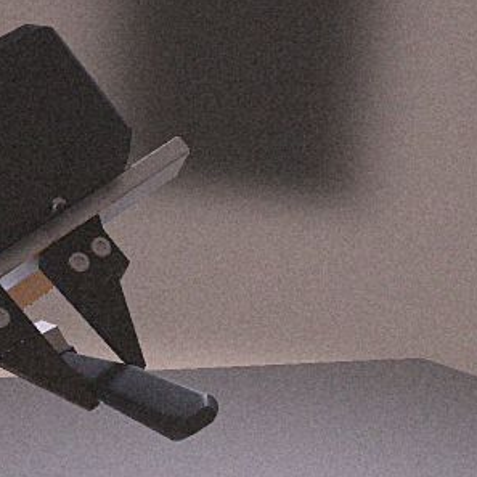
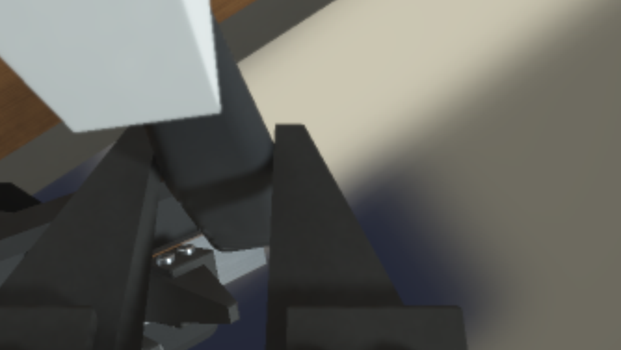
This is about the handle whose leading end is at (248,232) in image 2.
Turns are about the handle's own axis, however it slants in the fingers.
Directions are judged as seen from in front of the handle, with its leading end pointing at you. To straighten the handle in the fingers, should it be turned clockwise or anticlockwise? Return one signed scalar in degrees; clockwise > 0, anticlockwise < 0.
-8
